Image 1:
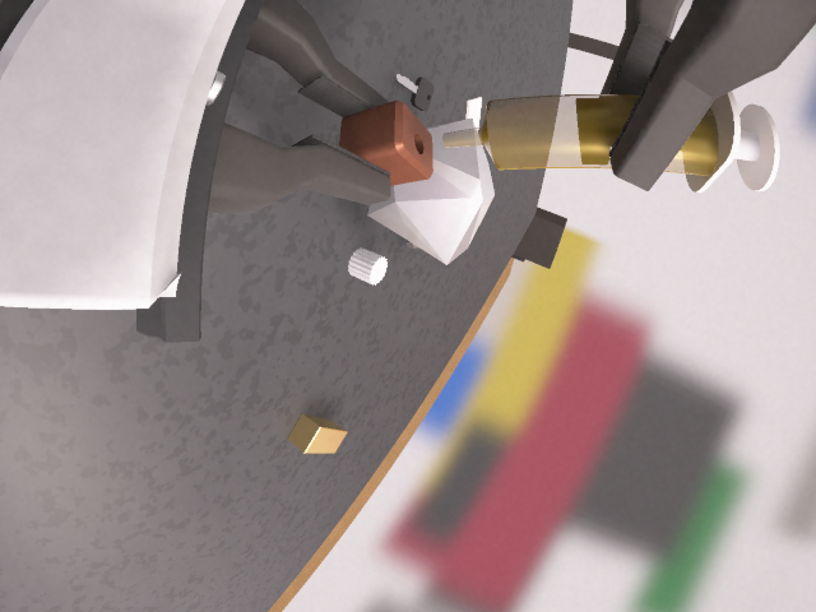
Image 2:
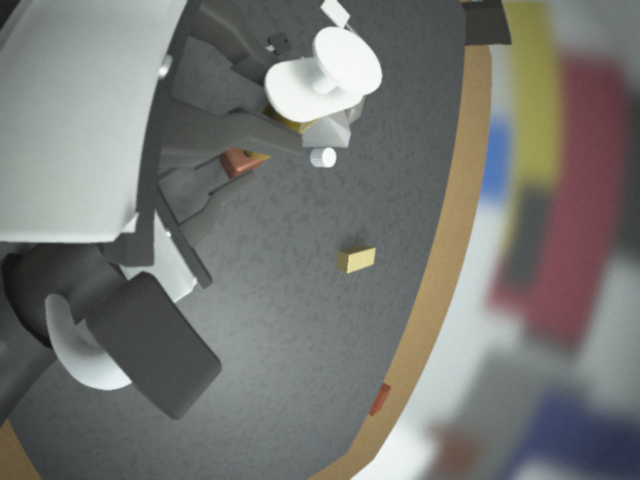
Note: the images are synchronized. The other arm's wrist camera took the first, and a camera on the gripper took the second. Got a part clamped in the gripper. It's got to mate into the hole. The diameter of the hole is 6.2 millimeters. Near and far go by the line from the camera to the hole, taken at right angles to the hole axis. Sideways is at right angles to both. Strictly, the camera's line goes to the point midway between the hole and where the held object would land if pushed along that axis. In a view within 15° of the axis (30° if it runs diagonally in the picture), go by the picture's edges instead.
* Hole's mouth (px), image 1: [419, 143]
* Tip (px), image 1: [445, 140]
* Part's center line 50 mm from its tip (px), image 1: [646, 133]
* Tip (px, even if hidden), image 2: [251, 151]
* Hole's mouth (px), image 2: [249, 152]
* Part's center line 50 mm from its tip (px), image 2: [294, 107]
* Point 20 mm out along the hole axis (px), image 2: [260, 136]
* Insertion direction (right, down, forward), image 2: [-0.50, 0.09, 0.86]
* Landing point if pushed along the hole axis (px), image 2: [247, 157]
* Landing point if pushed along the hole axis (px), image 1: [415, 146]
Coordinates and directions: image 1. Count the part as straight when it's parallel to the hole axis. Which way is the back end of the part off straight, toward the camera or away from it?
Toward the camera, by 3°.
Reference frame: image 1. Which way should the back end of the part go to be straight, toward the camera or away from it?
Away from the camera, by 3°.
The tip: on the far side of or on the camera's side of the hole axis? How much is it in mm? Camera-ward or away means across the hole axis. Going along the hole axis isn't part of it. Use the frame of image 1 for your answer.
Camera's side, 3 mm
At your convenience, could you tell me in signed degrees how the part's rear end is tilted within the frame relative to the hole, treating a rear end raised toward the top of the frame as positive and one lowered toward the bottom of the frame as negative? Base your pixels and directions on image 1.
-3°
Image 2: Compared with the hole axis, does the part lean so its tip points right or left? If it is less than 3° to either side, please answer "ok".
ok
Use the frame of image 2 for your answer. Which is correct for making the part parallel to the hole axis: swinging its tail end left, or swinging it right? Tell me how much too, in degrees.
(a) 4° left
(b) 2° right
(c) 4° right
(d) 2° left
d
